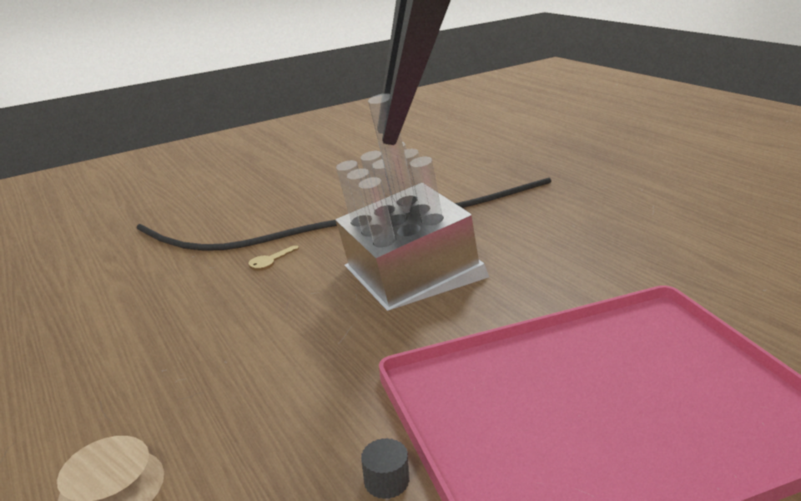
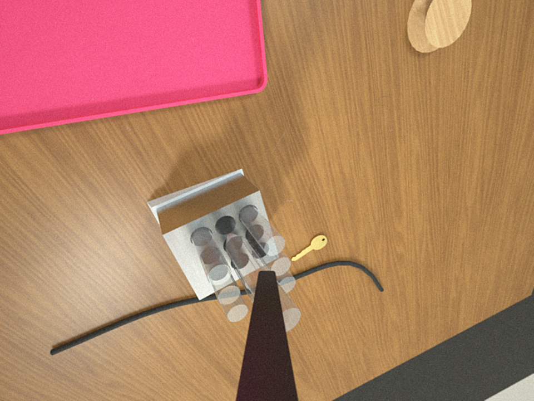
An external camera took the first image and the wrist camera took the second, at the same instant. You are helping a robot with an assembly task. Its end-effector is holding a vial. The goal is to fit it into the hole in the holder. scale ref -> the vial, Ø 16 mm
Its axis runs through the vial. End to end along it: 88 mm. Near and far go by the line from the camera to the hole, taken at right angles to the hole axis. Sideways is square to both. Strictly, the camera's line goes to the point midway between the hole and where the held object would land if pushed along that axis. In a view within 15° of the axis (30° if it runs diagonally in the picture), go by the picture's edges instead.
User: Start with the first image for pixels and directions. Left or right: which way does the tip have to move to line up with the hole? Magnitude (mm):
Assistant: left, 2 mm

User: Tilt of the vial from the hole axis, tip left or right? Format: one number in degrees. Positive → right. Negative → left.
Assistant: 1

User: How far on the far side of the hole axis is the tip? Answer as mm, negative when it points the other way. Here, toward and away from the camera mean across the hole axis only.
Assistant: 0
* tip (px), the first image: (406, 211)
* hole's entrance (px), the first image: (408, 230)
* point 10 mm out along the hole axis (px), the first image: (406, 218)
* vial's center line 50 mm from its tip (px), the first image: (392, 150)
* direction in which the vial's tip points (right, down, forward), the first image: [0.21, 0.82, 0.54]
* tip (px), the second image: (229, 235)
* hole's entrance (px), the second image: (225, 225)
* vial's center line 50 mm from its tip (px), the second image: (256, 275)
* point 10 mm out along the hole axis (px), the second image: (229, 231)
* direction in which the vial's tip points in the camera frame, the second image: [-0.44, -0.39, 0.81]
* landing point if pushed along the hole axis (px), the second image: (223, 226)
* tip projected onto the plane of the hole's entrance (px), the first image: (410, 229)
